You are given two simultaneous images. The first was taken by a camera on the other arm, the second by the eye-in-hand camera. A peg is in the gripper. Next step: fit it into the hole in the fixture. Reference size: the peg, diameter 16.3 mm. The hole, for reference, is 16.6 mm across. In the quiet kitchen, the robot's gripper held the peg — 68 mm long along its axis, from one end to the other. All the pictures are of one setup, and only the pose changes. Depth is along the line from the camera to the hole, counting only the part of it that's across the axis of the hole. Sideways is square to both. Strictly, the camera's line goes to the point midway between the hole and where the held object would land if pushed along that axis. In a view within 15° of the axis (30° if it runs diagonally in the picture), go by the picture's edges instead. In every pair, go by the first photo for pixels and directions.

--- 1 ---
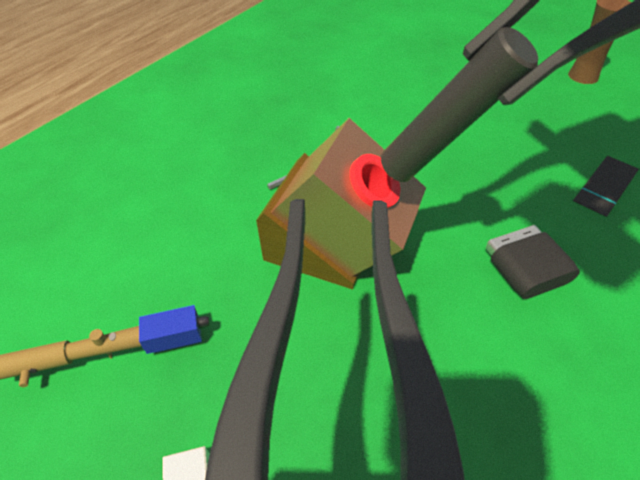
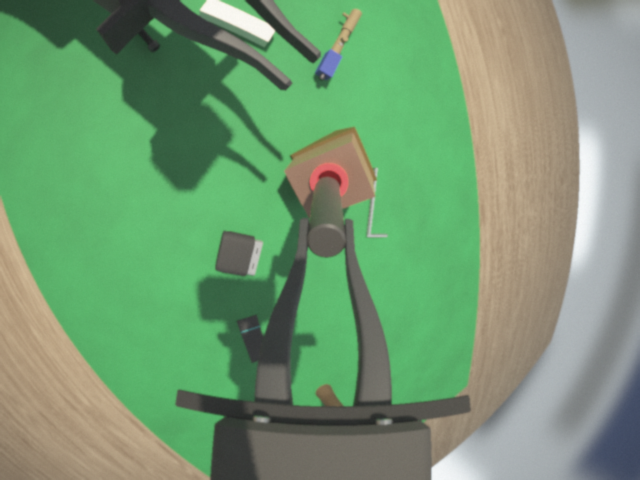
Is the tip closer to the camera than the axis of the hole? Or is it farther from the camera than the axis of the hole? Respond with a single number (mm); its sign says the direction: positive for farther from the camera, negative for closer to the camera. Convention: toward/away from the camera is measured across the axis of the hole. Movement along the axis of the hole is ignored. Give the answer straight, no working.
-0.1
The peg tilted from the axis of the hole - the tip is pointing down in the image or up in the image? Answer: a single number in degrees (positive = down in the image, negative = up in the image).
6.0
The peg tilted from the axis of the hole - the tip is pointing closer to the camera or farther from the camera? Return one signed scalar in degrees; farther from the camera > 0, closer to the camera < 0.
1.5
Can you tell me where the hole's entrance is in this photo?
(378, 179)
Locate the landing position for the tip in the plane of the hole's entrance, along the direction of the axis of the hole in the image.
(377, 179)
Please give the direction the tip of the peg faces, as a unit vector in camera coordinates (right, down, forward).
[-0.46, 0.44, 0.77]
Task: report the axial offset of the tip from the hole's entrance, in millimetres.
11.8 mm

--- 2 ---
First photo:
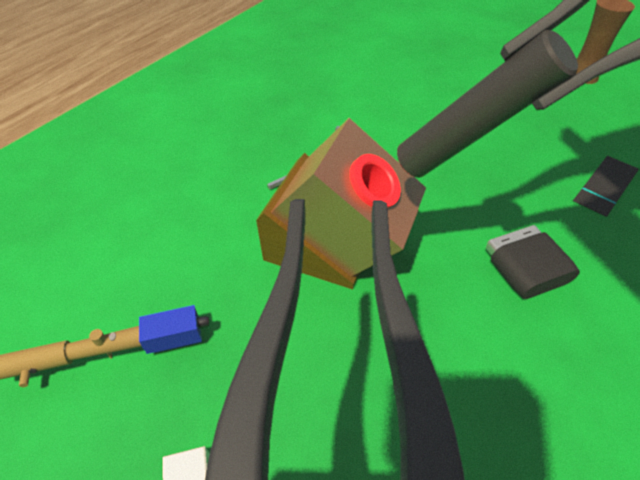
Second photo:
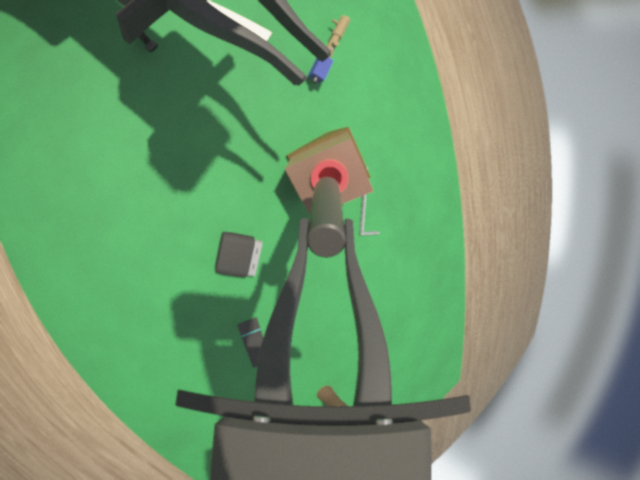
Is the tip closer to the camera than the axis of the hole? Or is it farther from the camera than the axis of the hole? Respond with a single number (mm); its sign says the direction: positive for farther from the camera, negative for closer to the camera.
0.8
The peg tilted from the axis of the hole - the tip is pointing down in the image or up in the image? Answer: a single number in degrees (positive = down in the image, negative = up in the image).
0.0
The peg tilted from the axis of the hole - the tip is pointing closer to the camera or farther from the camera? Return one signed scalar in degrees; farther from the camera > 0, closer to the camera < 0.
0.0
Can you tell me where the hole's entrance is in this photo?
(378, 179)
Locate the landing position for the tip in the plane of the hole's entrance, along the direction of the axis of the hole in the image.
(381, 182)
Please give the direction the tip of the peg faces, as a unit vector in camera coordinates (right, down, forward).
[-0.54, 0.37, 0.76]
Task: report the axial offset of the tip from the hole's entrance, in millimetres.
19.0 mm

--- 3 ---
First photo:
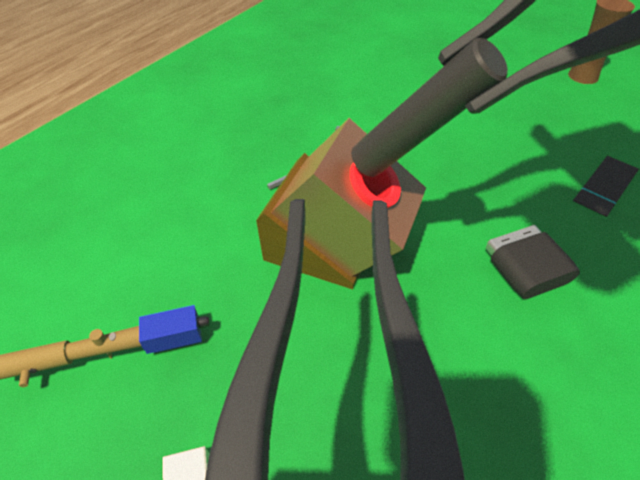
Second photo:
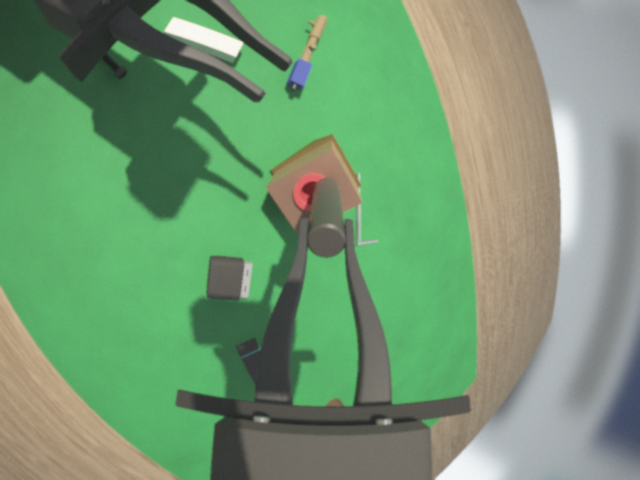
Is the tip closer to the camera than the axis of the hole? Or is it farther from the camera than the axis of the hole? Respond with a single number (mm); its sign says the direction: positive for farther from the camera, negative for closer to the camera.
-2.6
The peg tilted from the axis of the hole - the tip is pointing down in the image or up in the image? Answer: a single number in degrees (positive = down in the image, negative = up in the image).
0.0
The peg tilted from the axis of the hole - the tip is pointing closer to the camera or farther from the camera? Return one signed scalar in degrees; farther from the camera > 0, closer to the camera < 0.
0.0
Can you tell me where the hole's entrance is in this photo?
(378, 179)
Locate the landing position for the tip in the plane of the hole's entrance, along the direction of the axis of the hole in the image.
(361, 164)
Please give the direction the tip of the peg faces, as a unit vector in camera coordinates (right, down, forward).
[-0.54, 0.37, 0.76]
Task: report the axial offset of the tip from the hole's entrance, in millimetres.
2.9 mm
